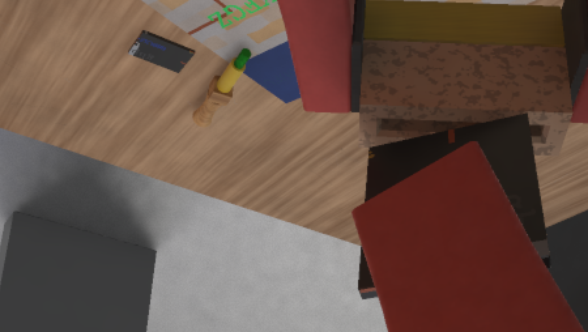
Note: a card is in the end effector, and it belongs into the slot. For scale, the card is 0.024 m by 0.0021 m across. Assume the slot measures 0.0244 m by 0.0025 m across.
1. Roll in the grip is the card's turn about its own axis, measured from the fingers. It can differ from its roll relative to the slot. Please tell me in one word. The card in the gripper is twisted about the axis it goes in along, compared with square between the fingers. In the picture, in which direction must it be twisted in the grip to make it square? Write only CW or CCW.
CCW

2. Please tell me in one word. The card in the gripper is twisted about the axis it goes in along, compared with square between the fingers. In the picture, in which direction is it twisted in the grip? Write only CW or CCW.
CW

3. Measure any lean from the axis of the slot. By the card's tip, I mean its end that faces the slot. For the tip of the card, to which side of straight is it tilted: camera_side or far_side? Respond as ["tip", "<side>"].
["tip", "far_side"]

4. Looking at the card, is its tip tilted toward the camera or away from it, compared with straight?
away

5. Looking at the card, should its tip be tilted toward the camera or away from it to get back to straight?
toward

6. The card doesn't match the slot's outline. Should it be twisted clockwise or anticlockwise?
clockwise

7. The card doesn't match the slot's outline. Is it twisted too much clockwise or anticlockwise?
anticlockwise

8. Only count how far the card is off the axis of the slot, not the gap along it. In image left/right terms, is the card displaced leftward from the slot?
Yes
